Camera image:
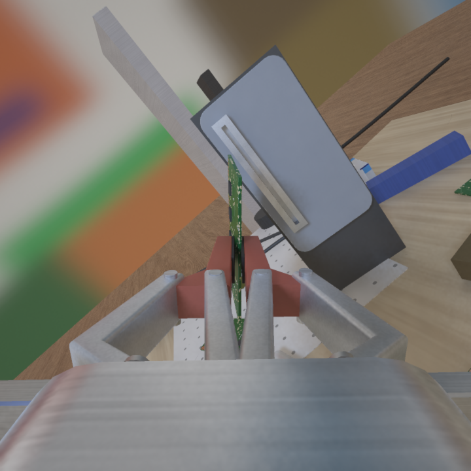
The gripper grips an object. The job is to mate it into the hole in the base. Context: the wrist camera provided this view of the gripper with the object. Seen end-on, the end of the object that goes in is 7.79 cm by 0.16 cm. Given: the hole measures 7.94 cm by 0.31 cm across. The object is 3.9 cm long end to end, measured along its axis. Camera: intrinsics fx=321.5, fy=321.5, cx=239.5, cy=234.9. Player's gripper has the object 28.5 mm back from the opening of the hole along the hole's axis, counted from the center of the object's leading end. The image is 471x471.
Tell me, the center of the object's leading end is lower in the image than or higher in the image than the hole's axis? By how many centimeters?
2.0 cm lower
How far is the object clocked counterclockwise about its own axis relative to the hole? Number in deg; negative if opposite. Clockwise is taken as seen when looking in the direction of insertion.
-38
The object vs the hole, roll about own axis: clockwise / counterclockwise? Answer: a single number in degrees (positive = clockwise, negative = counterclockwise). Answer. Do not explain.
38
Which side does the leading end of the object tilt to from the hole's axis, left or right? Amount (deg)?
5° left
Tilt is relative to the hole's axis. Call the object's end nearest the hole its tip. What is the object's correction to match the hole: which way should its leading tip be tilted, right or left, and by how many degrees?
Right, 5 degrees
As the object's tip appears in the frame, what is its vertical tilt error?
Tip tilted up
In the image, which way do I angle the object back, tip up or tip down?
Tip down
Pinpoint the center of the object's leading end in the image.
(230, 222)
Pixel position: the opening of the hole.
(262, 177)
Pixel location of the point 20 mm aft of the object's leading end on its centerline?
(234, 239)
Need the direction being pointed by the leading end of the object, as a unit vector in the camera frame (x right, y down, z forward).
[-0.14, -0.46, 0.88]
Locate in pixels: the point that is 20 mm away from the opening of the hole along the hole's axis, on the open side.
(266, 184)
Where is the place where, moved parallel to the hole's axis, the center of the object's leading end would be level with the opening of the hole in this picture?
(229, 209)
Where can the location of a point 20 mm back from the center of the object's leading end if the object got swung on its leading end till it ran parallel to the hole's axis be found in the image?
(231, 235)
